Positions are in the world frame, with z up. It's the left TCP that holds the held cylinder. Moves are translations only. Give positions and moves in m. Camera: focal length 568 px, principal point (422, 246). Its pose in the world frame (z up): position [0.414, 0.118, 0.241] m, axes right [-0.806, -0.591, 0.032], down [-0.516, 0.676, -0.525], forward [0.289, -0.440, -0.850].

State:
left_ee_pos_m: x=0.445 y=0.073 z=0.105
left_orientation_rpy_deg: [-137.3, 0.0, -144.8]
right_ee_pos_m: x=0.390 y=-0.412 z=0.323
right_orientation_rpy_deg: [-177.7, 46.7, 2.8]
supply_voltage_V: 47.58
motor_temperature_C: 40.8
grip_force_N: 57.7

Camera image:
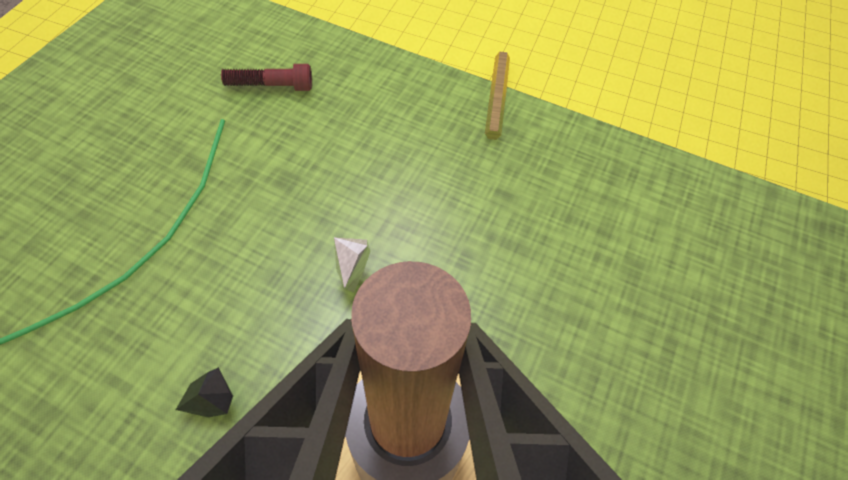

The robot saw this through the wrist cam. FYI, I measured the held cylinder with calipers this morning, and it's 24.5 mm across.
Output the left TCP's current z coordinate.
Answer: 0.105 m

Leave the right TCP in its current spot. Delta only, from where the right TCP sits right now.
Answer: x=0.000 y=0.000 z=0.000
